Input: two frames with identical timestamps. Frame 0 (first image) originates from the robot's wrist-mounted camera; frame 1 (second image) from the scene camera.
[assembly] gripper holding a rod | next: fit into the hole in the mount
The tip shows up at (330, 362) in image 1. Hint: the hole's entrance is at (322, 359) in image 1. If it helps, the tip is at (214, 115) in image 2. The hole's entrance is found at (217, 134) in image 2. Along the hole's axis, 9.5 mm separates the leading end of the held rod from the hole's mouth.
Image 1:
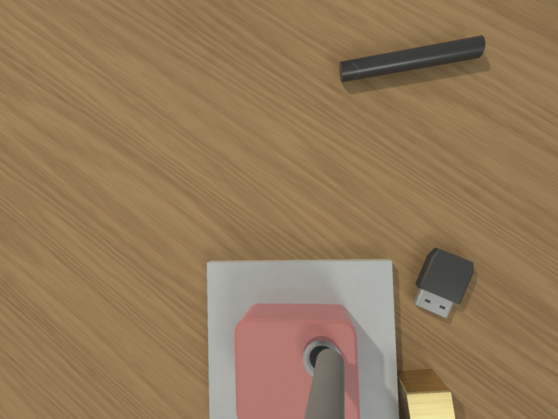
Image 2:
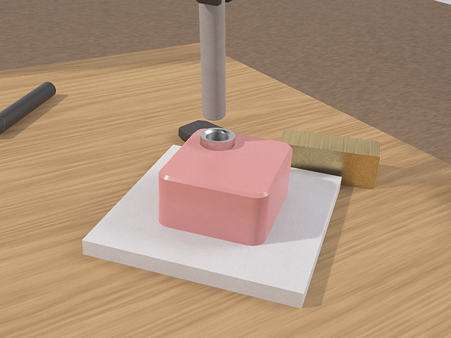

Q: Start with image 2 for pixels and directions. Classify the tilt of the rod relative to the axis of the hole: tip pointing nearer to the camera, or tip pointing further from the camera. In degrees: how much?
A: Further, 5 degrees
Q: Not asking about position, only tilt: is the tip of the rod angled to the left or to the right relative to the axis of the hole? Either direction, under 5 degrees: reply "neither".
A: neither
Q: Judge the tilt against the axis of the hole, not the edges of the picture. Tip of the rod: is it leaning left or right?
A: Right.
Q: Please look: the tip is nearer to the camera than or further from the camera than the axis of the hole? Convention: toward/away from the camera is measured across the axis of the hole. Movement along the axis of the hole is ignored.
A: Further
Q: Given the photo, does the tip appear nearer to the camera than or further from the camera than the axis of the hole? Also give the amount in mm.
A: Further, 5 mm
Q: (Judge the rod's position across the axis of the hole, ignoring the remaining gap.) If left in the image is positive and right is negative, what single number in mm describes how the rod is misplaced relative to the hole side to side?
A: +2 mm
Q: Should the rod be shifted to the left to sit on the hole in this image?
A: No
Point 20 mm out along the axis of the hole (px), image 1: (323, 382)
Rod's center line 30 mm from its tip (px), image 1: (326, 400)
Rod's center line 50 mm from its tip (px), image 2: (212, 29)
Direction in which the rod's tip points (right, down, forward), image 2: [0.01, 0.84, 0.54]
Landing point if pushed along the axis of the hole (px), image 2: (213, 131)
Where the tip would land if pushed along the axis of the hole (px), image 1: (329, 352)
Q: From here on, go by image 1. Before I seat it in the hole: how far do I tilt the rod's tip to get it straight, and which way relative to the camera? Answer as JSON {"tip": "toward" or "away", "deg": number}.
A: {"tip": "toward", "deg": 2}
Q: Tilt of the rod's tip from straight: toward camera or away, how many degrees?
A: Away, 2°
